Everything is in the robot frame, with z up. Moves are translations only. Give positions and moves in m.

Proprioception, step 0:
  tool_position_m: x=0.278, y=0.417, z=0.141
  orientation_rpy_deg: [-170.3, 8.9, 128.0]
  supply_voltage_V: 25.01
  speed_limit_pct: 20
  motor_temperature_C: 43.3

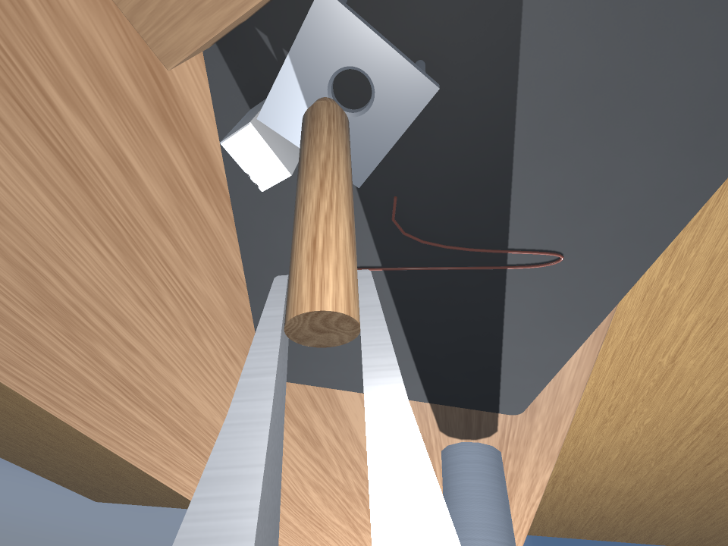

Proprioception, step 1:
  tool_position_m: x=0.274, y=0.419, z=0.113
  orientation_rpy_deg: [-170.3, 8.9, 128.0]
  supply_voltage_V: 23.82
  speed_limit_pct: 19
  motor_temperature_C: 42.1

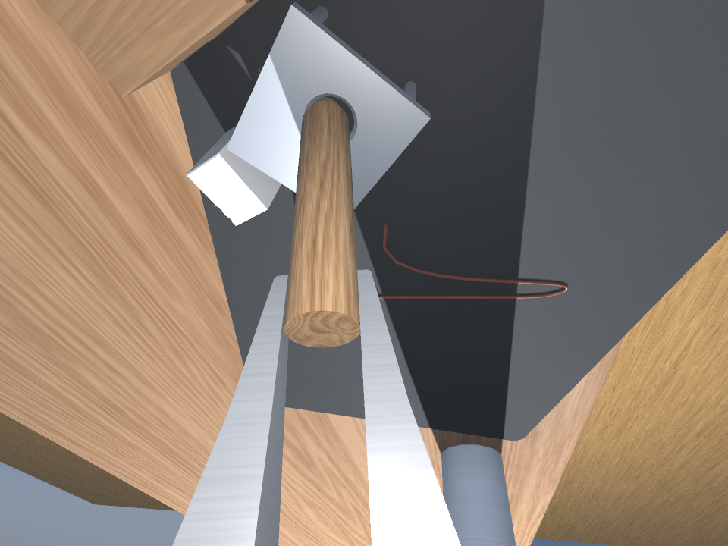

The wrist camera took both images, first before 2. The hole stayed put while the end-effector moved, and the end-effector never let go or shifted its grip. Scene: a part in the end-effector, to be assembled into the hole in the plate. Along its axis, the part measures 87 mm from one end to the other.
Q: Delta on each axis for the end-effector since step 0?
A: x=-0.004, y=0.002, z=-0.028
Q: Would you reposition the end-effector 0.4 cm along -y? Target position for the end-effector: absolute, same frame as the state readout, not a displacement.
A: x=0.274, y=0.415, z=0.113
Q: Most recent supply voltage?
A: 23.82 V
